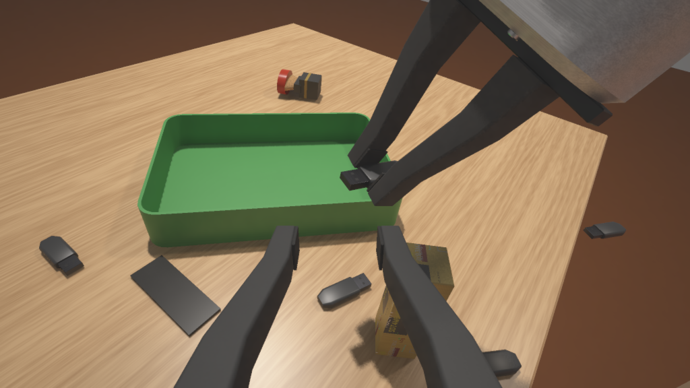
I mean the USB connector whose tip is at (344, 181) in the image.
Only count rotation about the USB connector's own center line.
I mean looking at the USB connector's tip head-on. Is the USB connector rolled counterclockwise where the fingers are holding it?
Yes
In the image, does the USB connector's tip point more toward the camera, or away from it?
Toward
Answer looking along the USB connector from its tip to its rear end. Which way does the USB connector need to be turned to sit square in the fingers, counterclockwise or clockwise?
Clockwise
